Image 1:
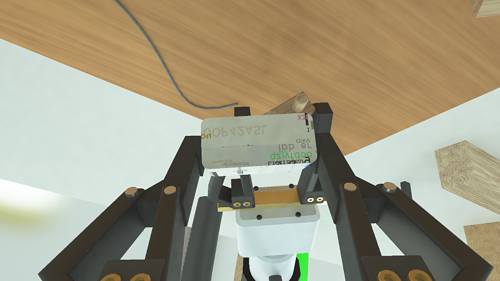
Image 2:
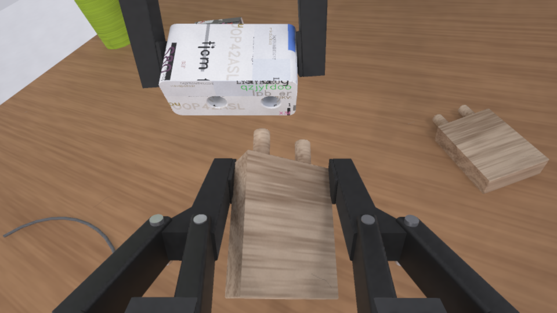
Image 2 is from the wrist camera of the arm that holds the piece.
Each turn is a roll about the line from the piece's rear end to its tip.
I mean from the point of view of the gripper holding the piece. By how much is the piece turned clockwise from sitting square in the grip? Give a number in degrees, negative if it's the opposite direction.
28
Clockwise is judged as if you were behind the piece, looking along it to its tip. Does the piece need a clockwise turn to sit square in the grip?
no
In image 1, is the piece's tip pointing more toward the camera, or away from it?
toward
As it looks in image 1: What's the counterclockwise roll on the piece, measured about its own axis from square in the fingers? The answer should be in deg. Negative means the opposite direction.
28
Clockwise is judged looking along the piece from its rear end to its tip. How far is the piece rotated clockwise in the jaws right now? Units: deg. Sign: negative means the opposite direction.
28
